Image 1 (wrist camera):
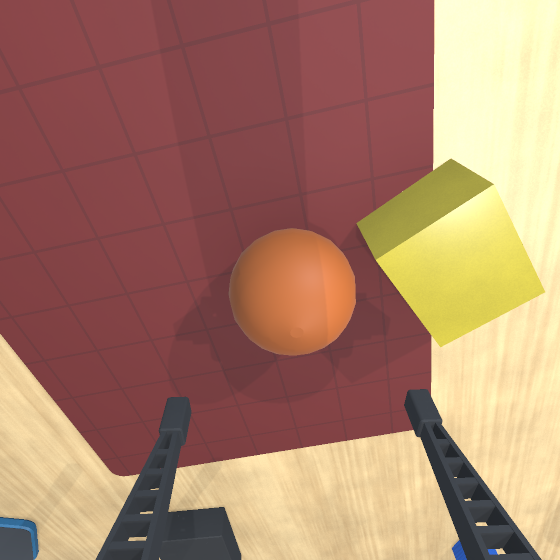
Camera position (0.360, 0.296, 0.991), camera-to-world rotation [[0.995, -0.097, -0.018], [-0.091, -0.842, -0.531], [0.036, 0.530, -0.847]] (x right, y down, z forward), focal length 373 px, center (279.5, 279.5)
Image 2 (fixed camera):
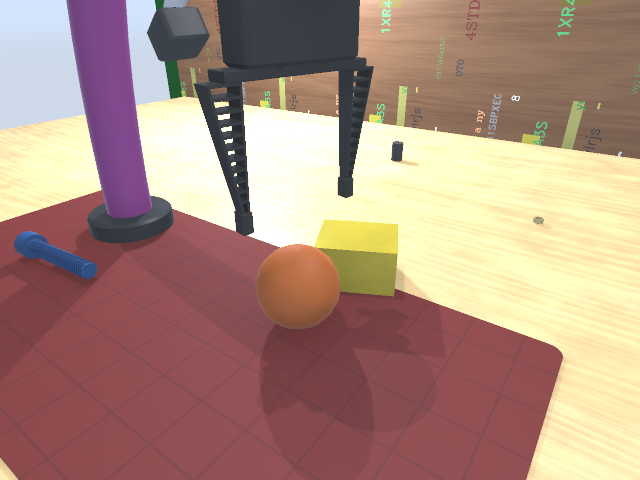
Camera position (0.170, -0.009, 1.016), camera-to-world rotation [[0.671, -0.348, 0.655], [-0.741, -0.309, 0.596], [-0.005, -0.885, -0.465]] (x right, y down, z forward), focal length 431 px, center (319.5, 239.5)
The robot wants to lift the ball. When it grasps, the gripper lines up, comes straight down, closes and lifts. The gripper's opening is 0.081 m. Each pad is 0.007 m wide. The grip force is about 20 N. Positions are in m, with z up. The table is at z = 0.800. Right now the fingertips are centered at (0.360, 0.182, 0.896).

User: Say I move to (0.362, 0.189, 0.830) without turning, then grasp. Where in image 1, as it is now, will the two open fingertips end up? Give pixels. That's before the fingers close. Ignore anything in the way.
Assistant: (213, 291) and (369, 287)

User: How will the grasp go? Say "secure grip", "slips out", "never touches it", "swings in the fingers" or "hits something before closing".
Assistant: secure grip
